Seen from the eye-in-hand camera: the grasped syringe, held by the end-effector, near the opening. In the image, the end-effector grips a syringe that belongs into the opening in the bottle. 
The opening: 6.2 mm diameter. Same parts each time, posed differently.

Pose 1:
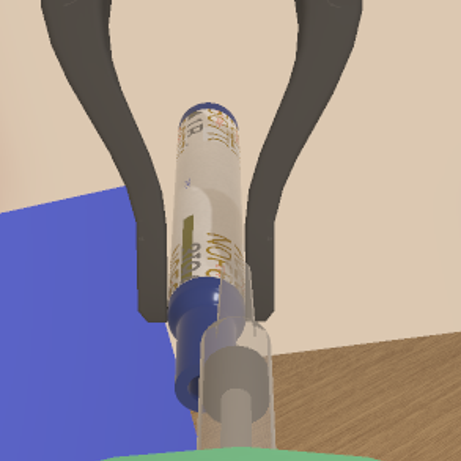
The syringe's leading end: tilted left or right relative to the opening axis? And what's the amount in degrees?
1 deg right
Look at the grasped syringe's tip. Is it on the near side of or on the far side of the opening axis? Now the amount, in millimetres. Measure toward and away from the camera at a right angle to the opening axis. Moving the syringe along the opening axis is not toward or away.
26.6 mm to the near side
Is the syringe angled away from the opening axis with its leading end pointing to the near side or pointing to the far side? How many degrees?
0 deg
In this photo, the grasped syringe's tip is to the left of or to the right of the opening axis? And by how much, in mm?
4.9 mm right
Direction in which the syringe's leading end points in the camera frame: [-0.02, -0.68, 0.74]

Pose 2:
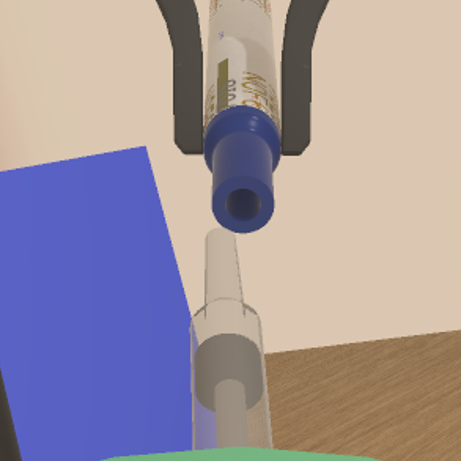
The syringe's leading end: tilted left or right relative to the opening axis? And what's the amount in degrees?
3 deg left
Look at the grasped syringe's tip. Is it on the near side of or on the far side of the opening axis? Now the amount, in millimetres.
8.6 mm to the near side
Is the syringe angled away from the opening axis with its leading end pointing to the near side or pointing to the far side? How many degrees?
7 deg to the near side
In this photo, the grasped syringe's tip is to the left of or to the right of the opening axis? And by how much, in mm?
3.6 mm left
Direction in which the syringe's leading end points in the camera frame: [-0.06, -0.76, 0.65]

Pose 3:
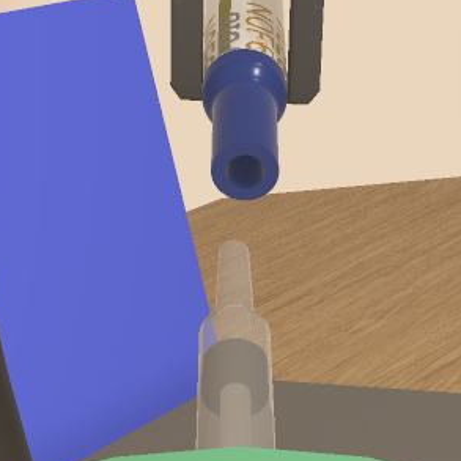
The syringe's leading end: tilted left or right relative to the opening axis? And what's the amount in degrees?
1 deg left
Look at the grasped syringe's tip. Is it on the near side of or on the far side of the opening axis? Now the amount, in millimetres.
1.5 mm to the far side
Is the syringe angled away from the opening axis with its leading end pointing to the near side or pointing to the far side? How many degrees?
5 deg to the far side
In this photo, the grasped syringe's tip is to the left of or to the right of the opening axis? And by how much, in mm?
1.7 mm left
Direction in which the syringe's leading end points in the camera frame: [-0.02, -0.73, 0.69]

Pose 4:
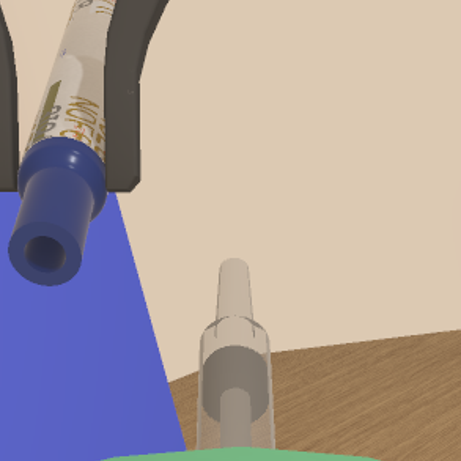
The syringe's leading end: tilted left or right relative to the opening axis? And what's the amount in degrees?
0 deg
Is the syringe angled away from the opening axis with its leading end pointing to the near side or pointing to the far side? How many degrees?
0 deg
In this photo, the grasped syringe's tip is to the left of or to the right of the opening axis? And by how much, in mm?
28.4 mm right
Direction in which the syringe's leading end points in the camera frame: [-0.02, -0.68, 0.74]

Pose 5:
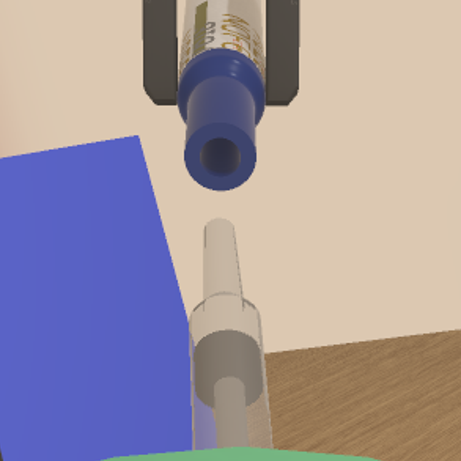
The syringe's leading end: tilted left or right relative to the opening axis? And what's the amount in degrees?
3 deg left
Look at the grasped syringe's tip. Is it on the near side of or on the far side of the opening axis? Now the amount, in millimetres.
6.0 mm to the far side
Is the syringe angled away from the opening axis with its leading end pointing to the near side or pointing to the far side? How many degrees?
9 deg to the near side
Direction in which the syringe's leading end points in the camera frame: [-0.06, -0.78, 0.62]

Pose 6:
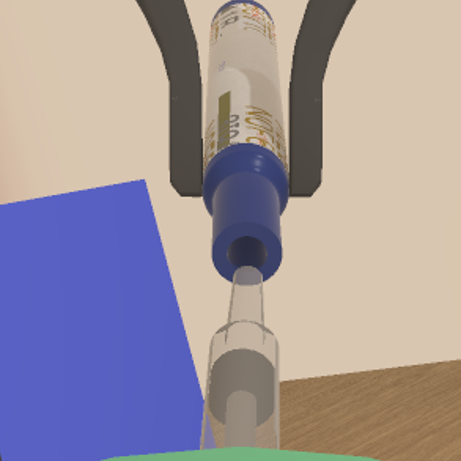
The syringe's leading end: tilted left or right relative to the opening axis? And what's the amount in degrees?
2 deg right
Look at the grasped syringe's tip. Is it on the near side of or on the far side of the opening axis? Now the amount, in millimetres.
2.4 mm to the far side
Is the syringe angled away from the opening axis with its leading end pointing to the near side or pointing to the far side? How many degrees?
0 deg
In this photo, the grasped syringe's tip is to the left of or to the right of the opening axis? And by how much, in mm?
0.1 mm right
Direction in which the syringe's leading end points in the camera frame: [0.02, -0.66, 0.76]

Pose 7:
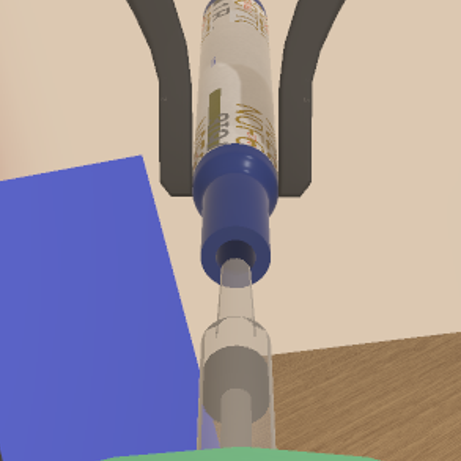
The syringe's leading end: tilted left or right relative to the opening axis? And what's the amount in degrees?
0 deg
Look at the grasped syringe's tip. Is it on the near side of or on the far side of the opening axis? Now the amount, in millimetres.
0.0 mm
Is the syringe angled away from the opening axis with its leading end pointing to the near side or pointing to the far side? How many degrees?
0 deg
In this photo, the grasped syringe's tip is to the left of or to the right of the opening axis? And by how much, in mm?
0.0 mm
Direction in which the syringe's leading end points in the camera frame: [-0.02, -0.68, 0.74]

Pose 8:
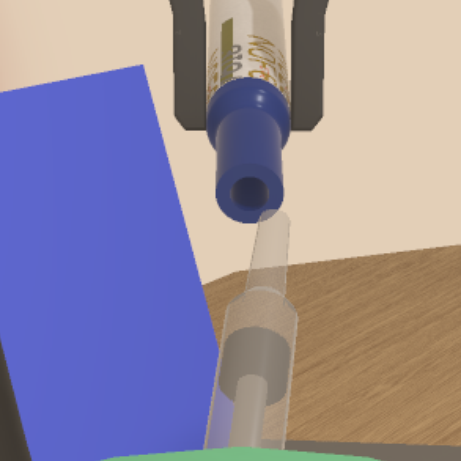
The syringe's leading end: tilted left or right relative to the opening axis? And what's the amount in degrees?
7 deg right
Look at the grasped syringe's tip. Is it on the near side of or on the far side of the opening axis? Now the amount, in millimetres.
5.2 mm to the near side
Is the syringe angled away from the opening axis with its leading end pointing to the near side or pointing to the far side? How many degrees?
6 deg to the near side
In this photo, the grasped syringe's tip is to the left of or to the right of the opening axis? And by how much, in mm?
3.7 mm right
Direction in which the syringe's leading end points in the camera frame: [0.10, -0.80, 0.59]
